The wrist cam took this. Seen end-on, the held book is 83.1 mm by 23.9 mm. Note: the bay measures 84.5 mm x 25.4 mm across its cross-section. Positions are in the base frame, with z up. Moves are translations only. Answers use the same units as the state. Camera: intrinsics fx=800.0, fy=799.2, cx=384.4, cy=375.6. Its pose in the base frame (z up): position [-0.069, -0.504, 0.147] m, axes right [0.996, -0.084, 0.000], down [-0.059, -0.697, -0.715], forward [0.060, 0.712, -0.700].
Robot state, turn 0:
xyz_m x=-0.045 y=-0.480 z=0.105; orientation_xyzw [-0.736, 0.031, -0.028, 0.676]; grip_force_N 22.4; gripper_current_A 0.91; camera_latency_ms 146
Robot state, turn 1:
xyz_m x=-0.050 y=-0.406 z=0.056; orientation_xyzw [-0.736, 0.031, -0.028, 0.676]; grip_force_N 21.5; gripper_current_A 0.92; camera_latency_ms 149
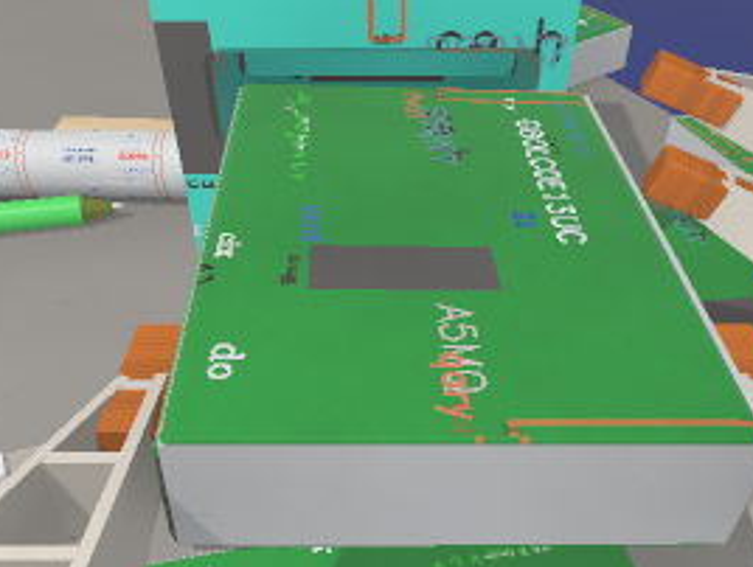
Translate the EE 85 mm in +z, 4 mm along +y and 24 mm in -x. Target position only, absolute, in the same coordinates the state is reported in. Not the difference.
x=-0.074 y=-0.402 z=0.141
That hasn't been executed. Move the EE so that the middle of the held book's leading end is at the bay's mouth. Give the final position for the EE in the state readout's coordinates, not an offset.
x=-0.057 y=-0.387 z=0.056
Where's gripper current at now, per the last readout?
0.92 A
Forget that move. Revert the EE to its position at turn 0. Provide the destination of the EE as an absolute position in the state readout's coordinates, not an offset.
x=-0.045 y=-0.480 z=0.105
